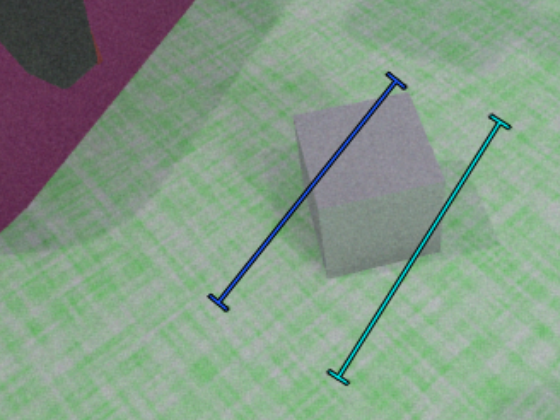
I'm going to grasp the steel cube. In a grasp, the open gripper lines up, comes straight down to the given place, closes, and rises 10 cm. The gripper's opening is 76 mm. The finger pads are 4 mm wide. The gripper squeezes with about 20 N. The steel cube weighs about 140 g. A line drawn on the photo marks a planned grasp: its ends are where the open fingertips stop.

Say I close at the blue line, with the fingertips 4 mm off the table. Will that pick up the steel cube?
No.
